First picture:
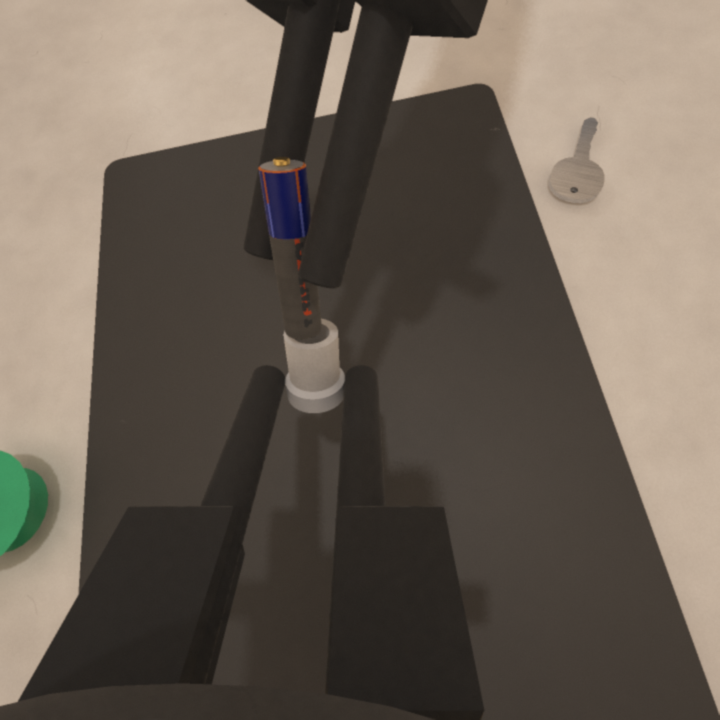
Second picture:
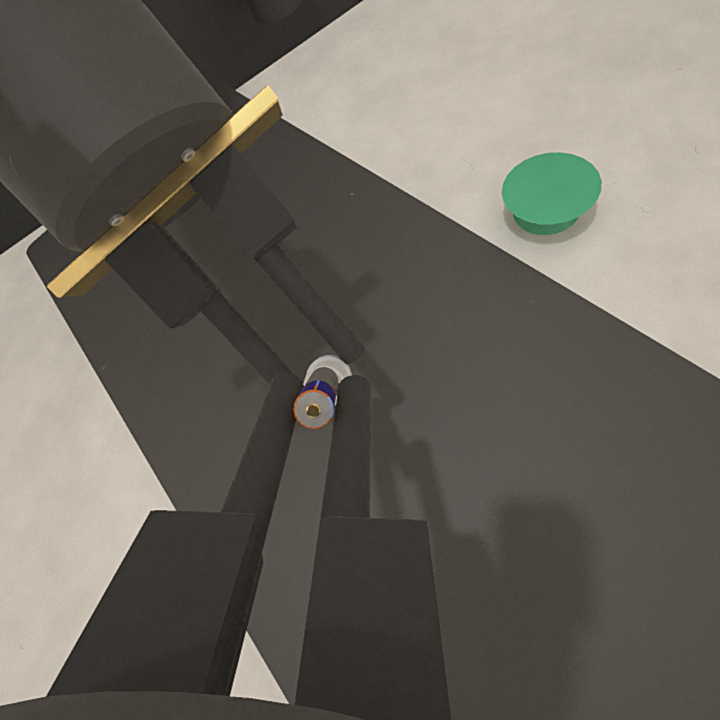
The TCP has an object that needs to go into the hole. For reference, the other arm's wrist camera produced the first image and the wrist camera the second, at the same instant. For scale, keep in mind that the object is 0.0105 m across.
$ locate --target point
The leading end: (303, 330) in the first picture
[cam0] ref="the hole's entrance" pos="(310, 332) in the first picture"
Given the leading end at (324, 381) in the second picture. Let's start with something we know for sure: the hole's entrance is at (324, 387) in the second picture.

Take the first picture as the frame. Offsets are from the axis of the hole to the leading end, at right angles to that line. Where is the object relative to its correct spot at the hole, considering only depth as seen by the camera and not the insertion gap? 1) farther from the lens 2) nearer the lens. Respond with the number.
2
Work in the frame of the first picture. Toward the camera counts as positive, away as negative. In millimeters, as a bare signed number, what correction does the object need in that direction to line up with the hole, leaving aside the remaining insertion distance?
-1.7
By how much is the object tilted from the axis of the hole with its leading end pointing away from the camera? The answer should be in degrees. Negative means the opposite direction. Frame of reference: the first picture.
-1
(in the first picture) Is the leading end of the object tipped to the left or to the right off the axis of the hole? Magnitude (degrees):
right, 1 deg
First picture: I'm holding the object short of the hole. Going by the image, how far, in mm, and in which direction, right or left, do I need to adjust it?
2.0 mm, right
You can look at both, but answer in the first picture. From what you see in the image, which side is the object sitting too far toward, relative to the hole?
The left
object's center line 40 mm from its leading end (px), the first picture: (284, 183)
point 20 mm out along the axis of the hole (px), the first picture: (305, 270)
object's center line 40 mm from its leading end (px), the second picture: (314, 406)
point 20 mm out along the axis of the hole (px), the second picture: (318, 398)
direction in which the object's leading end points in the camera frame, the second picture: [-0.03, -0.11, 0.99]
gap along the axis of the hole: 2.3 mm
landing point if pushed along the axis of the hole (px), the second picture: (324, 380)
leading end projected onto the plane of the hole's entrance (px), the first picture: (304, 336)
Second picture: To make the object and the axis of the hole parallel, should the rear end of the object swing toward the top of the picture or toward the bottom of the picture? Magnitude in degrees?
0 deg
